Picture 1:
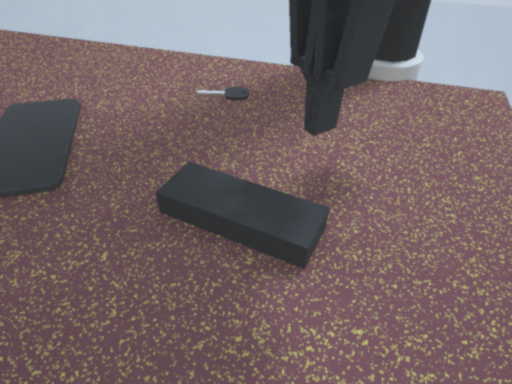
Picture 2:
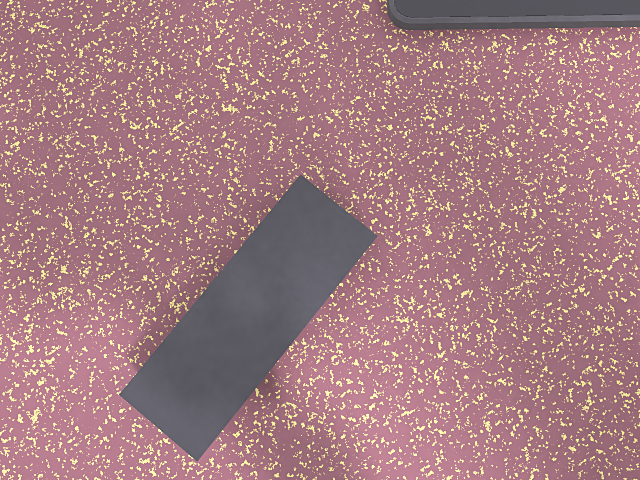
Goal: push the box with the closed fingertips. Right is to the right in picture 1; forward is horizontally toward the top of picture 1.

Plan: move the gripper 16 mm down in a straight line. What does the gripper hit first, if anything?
Nothing
